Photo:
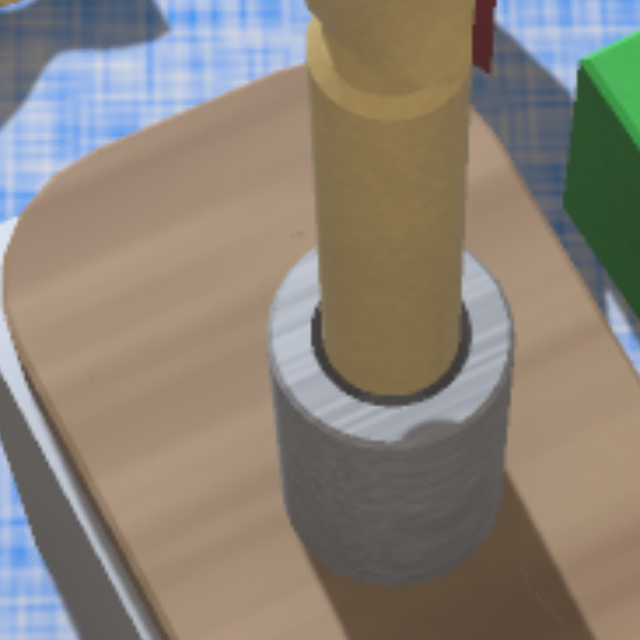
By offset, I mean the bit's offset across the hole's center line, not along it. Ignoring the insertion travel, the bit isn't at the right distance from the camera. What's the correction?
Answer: Move it farther from the camera.
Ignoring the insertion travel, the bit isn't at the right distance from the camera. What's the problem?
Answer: It's too close to the camera.
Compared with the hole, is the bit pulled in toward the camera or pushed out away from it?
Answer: Pulled in
